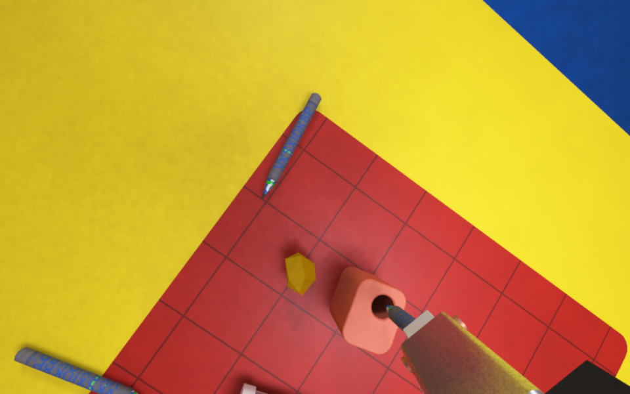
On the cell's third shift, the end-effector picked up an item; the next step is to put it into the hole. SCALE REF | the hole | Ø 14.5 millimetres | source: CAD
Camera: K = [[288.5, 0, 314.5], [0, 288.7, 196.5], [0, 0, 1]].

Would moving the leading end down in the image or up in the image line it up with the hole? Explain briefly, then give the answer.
Leading end at (385,305), hole at (383,307)
Gap along the axis ≈ 4.0 mm
Pushed straight in, it lands at (382,303)
Its miss has a component of 4.0 px up in the image
Scale that way ≈ 1.67 px/mm
Offset = 4.0 / 1.67 = 2.4 mm
Final answer: down
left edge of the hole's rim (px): (371,307)
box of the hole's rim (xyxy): [371, 295, 394, 319]
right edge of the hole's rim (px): (394,306)
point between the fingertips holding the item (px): (432,340)
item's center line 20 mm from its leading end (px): (399,316)
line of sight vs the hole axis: 26°
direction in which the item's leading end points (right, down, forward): [-0.12, 0.07, 0.99]
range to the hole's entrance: 19.4 cm
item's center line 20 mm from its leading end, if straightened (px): (399,316)
